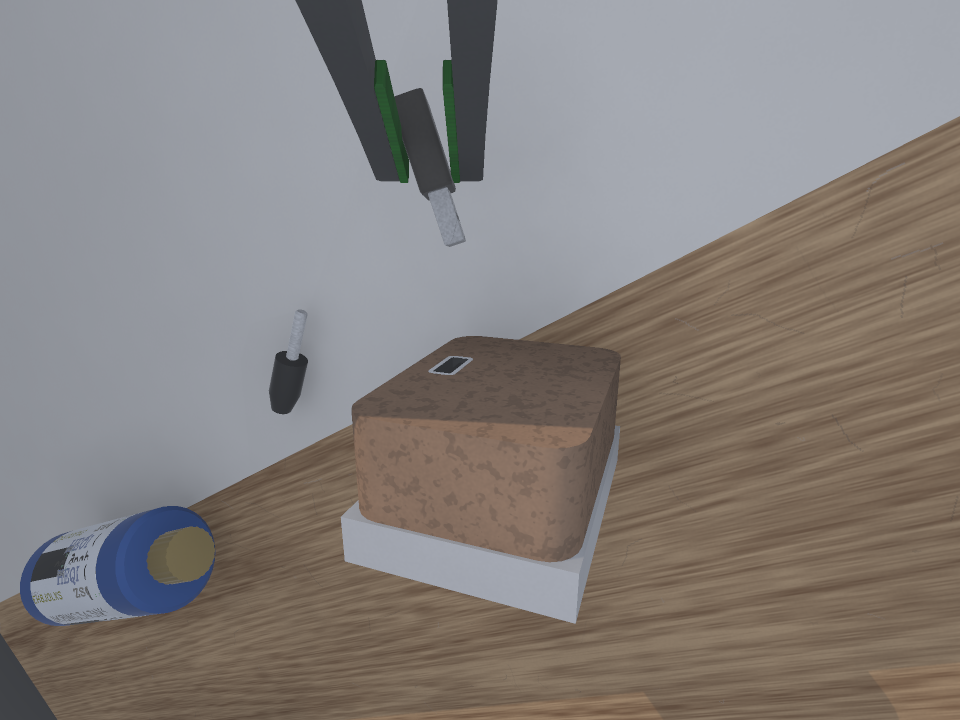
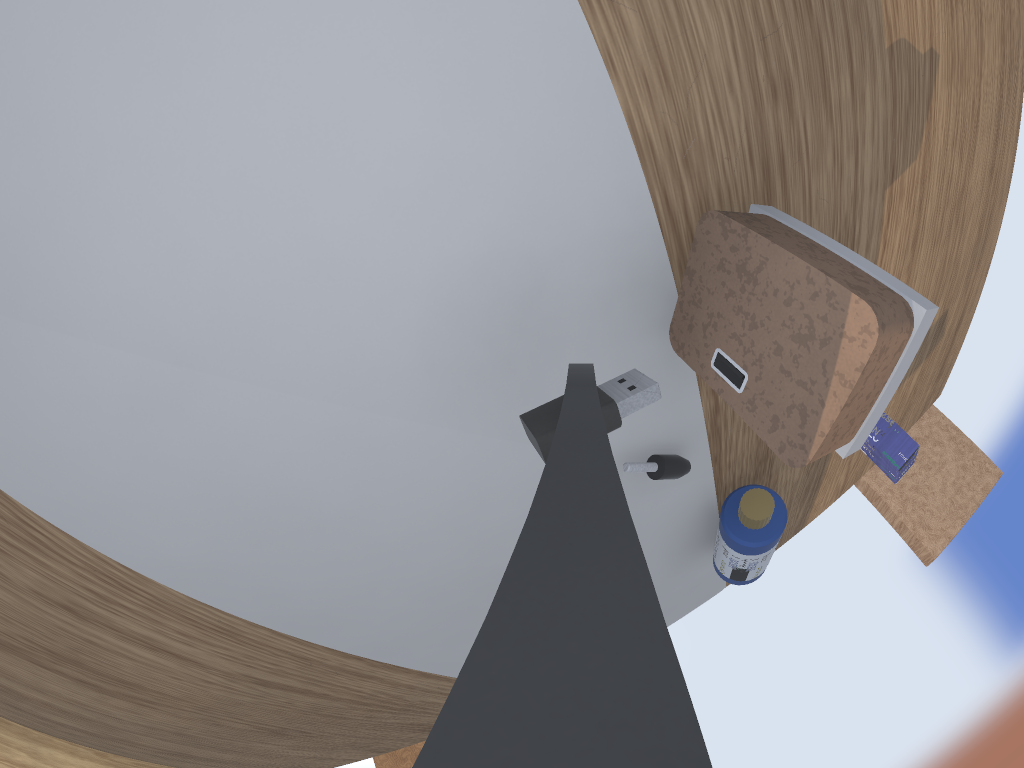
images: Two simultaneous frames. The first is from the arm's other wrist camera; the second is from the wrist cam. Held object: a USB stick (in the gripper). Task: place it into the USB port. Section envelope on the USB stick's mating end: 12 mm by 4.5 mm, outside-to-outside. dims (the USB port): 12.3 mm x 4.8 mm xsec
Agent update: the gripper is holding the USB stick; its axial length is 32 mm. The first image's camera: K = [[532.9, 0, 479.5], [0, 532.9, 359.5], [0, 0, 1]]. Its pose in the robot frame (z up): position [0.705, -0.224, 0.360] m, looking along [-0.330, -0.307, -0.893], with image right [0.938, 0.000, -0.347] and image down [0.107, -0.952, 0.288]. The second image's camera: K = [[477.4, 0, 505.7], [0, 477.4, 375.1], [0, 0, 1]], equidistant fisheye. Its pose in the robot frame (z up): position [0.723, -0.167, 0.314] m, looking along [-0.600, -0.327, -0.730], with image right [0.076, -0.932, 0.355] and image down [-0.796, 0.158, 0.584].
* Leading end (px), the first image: (456, 243)
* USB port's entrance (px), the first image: (451, 365)
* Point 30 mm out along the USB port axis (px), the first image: (449, 242)
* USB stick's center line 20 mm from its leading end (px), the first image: (428, 157)
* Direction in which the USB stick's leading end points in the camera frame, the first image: [0.31, 0.94, 0.17]
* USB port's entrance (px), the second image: (728, 370)
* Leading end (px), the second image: (648, 382)
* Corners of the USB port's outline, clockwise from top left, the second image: (718, 351), (745, 376), (739, 390), (713, 364)
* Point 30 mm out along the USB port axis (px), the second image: (647, 388)
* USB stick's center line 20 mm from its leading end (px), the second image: (577, 417)
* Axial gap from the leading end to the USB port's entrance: 29.8 mm
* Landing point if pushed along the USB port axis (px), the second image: (729, 365)
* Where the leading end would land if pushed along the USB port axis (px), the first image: (457, 365)
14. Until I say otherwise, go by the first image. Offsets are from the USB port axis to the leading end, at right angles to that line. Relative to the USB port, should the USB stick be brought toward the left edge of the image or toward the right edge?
It should be brought toward the left edge.
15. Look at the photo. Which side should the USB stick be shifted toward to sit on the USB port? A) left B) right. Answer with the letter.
A
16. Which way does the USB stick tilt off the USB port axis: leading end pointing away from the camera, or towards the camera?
Towards
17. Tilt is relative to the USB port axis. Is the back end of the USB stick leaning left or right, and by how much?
Left, 18°
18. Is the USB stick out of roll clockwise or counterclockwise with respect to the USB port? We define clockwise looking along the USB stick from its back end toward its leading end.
Counterclockwise
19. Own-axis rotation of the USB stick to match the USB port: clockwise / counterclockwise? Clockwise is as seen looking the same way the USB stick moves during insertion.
Clockwise
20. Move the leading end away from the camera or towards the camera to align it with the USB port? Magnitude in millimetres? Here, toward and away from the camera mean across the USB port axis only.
0.2 mm away
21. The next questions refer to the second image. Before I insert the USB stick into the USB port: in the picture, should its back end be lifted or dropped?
Lifted
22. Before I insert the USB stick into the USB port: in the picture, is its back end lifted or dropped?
Dropped
